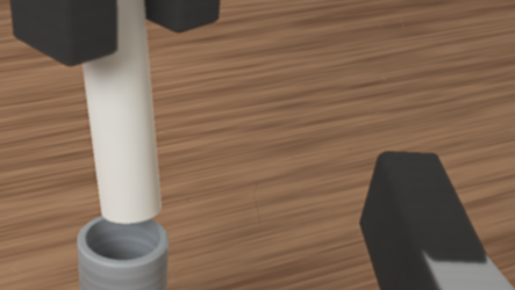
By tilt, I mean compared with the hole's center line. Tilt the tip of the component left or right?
Left

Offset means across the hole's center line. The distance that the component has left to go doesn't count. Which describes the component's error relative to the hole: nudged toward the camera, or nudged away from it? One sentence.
It's nudged away from the camera.

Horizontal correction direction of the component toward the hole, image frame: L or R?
L

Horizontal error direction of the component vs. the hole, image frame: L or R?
R

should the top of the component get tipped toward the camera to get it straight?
yes
